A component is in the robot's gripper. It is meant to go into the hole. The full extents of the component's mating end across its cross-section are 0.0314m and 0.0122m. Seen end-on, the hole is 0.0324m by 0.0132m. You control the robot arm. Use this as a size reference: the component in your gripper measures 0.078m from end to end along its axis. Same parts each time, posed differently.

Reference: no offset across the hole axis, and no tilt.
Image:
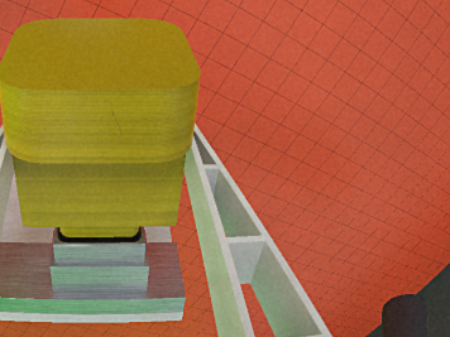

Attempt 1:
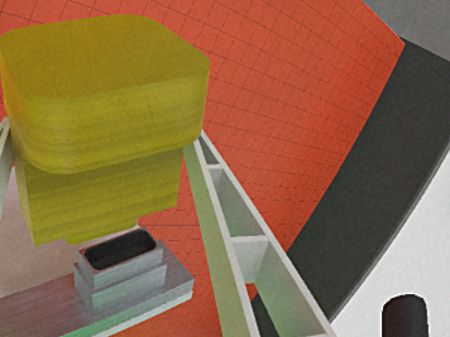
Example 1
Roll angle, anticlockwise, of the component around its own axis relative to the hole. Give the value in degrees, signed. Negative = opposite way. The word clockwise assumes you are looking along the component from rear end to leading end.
-5

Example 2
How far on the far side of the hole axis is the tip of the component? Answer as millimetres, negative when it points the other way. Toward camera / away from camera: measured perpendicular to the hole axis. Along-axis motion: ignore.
-14.1

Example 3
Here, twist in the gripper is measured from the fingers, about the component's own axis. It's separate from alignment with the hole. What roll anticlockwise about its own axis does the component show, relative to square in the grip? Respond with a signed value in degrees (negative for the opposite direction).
21

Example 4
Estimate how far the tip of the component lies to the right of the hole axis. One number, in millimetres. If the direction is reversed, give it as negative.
-9.7

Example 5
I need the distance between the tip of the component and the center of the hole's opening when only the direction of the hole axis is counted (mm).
28.9

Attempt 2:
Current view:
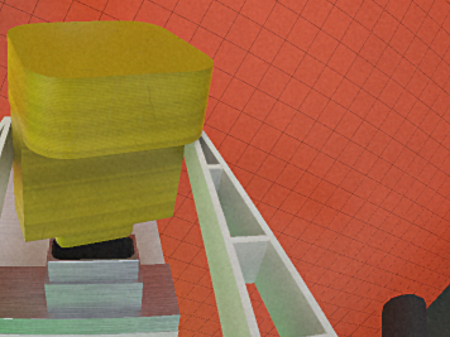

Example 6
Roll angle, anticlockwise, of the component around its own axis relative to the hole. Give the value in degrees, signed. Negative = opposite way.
17

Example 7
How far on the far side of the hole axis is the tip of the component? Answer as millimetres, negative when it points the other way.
-2.1

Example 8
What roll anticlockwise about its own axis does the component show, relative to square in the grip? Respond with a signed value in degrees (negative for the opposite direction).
18

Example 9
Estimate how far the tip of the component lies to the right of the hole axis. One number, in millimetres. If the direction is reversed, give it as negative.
0.0

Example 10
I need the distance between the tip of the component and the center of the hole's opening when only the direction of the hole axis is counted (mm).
9.6
